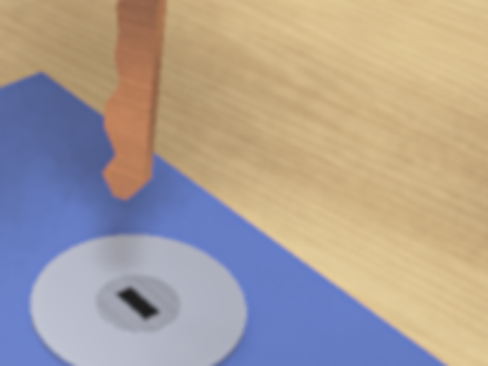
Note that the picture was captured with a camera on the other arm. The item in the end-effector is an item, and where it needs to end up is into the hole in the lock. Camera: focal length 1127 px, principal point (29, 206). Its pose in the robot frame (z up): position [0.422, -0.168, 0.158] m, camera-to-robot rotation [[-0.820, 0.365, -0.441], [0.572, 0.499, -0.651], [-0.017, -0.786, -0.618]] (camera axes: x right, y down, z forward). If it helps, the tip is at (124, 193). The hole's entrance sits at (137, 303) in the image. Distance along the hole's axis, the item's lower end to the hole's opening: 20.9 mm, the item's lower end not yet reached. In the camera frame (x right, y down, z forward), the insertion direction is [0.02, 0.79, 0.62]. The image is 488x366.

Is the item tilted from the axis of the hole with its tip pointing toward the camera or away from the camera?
Toward

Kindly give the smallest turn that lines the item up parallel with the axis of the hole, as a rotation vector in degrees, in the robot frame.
[-3, 4, 0]

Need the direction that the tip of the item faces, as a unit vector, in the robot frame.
[0.07, 0.05, -1.00]

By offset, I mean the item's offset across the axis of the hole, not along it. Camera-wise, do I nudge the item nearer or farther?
farther

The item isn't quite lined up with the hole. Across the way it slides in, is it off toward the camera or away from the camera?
toward

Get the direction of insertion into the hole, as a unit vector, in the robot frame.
[0.00, 0.00, -1.00]

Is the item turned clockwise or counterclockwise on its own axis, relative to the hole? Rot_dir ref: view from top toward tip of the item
Counterclockwise

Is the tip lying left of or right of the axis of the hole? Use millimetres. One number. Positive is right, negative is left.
-2.6

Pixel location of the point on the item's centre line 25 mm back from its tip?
(137, 20)

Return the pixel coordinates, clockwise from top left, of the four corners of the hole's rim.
(114, 293), (130, 285), (161, 312), (145, 321)

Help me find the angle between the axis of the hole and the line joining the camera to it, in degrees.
47.1°

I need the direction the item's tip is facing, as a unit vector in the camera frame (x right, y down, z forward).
[-0.02, 0.83, 0.55]

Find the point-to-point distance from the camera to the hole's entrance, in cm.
16.5 cm

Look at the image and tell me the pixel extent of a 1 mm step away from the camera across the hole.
4.7

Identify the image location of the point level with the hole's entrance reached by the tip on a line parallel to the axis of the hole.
(119, 308)
